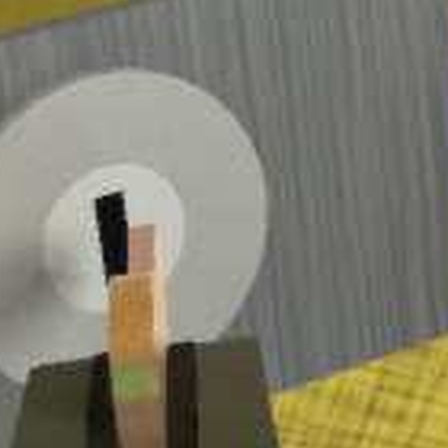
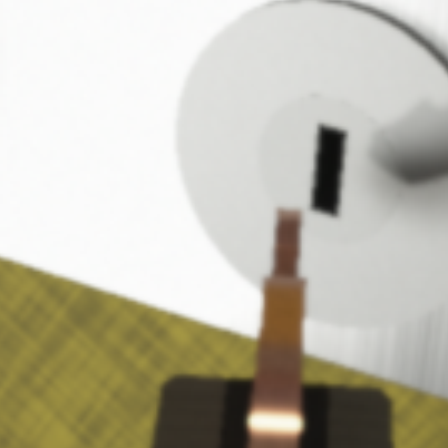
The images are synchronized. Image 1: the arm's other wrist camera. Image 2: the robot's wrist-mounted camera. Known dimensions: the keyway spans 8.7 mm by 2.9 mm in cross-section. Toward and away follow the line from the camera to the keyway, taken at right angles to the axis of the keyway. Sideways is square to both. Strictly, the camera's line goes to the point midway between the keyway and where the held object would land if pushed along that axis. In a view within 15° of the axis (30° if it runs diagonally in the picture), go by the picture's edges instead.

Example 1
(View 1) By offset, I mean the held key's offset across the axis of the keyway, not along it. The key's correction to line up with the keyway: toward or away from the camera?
Away
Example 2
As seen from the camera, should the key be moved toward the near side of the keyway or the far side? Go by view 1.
far
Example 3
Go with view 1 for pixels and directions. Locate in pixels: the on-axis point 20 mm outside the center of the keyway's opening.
(211, 316)
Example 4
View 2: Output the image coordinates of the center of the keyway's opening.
(328, 170)
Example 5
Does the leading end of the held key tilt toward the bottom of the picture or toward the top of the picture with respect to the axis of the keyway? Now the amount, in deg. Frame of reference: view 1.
18 degrees up
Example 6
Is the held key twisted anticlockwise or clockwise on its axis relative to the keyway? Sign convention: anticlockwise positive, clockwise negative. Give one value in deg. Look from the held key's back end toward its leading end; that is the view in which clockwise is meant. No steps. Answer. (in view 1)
+1
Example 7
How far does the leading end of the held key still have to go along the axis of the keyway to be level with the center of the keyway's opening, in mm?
8 mm
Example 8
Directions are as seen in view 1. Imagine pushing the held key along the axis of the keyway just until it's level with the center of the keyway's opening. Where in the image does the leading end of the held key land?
(111, 224)
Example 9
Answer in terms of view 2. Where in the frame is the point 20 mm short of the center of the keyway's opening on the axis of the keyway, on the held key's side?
(224, 265)
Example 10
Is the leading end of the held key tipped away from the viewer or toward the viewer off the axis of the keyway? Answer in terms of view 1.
away
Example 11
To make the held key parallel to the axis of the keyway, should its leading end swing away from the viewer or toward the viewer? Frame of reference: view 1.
toward
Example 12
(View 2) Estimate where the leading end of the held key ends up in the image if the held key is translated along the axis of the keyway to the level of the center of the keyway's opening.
(328, 184)
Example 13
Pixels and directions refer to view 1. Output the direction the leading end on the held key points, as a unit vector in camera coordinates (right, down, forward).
[0.00, -0.30, 0.95]
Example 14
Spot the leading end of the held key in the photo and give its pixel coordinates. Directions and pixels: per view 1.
(148, 254)
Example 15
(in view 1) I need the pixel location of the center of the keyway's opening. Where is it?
(114, 238)
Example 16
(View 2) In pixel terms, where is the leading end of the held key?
(288, 220)
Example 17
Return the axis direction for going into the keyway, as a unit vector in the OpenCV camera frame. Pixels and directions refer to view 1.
[-0.40, -0.24, 0.88]
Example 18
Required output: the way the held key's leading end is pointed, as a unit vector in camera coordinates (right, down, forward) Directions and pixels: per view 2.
[0.02, -0.57, 0.82]
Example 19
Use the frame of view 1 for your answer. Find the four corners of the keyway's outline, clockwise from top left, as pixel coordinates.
(93, 198), (122, 189), (135, 277), (106, 286)
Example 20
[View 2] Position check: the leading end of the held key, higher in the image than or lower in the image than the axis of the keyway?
lower
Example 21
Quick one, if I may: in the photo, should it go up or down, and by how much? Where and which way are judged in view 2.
Up, 1 mm
